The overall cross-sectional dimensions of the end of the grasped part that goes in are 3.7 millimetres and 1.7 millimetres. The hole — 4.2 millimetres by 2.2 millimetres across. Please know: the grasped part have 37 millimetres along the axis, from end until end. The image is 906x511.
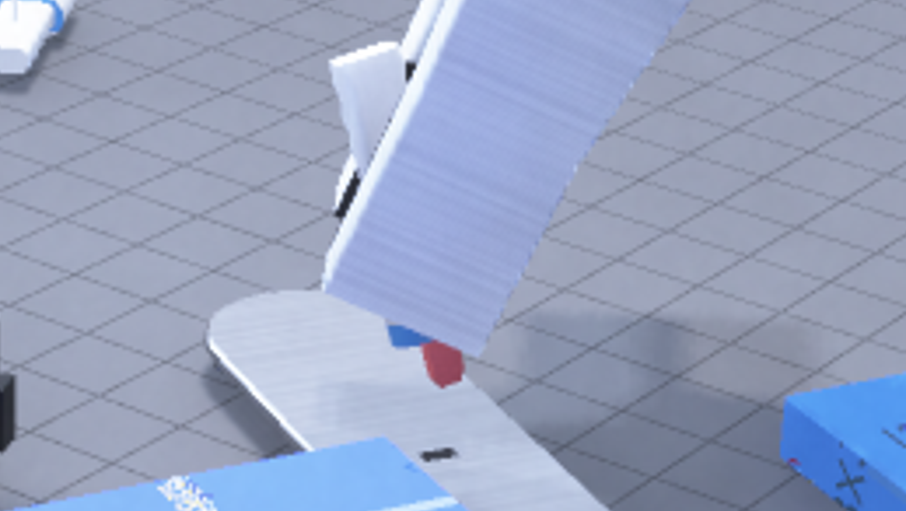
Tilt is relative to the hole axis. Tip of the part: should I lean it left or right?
Left.
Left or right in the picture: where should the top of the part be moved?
Right
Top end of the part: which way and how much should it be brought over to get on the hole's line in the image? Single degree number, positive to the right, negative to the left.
16.6°
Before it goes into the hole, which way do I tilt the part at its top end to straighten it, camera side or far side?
Camera side
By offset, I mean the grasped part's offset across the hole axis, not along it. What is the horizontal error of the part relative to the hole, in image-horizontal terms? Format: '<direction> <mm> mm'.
right 0.8 mm
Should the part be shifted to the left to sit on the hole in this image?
Yes
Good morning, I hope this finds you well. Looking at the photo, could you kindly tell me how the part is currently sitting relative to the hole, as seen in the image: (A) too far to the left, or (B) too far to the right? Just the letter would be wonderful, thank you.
B
